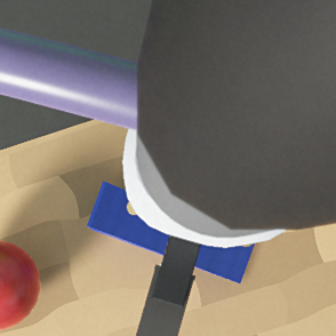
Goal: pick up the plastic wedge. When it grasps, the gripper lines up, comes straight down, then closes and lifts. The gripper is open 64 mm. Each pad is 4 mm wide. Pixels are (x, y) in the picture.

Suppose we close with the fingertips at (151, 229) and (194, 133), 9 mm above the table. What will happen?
A finger hits the plastic wedge on the way in.
